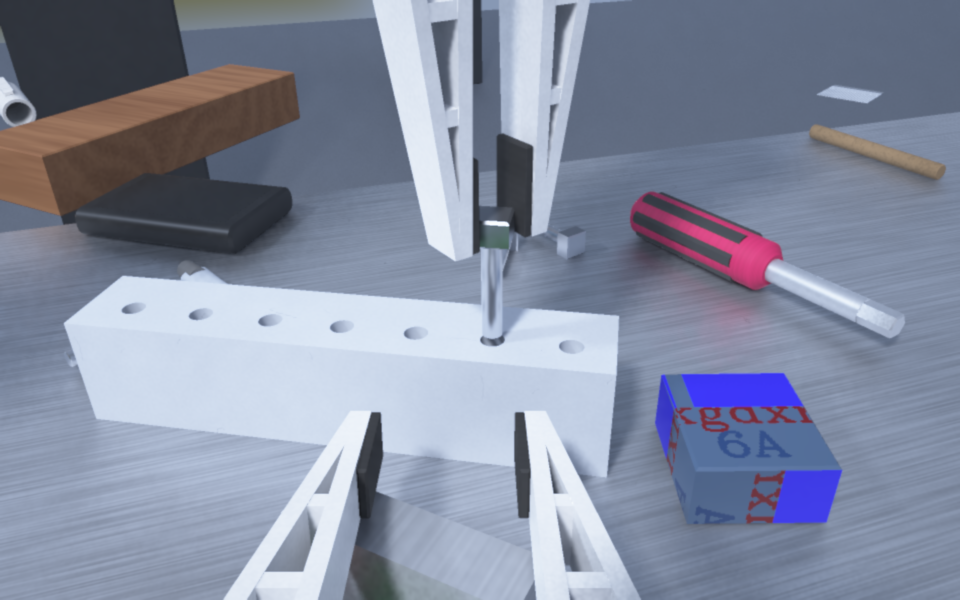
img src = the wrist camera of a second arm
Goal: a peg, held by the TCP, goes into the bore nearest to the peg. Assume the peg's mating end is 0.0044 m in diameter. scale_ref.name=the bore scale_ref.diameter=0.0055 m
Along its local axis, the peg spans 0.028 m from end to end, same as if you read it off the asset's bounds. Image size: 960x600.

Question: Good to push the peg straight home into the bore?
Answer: Yes. It's lined up and straight, so guide it straight in.
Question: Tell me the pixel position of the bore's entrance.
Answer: (492, 339)
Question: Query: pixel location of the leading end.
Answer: (492, 333)
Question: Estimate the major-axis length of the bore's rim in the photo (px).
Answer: 25
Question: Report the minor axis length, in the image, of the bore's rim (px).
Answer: 14
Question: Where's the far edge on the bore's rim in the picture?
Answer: (492, 333)
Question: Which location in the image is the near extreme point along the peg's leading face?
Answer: (492, 339)
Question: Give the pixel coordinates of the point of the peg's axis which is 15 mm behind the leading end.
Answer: (491, 273)
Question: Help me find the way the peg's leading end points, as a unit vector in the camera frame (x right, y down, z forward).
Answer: [0.01, 0.87, 0.50]
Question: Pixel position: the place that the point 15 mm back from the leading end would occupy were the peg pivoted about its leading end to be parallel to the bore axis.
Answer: (491, 273)
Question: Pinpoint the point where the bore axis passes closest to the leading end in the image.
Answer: (492, 334)
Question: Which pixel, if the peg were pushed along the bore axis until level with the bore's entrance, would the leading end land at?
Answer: (492, 338)
